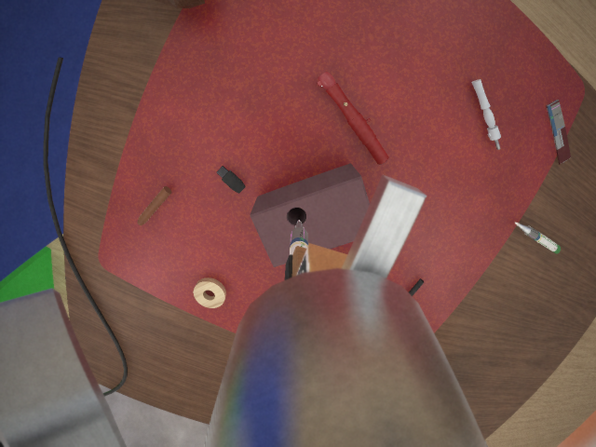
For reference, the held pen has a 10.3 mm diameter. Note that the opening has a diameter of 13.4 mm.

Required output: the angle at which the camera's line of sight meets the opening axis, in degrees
21°
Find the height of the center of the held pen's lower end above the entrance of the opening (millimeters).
10.3 mm
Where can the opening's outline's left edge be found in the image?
(287, 216)
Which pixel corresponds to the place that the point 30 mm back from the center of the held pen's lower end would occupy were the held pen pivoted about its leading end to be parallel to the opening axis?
(299, 239)
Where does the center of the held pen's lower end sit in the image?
(299, 220)
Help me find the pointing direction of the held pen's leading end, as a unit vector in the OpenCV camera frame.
[0.00, -0.38, 0.93]
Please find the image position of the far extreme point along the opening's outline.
(296, 225)
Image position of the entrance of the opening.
(296, 216)
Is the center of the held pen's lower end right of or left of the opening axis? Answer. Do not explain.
Right
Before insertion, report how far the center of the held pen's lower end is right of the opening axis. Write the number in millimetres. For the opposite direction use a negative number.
+1.5
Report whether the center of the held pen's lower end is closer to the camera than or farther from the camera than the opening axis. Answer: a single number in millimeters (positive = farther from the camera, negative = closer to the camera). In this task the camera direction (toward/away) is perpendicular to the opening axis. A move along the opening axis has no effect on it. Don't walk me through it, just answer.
-1.6
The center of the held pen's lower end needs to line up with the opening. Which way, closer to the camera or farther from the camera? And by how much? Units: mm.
Farther, 1.6 mm
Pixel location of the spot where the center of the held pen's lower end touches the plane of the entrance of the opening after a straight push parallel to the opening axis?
(299, 214)
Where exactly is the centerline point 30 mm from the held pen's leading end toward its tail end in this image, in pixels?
(299, 239)
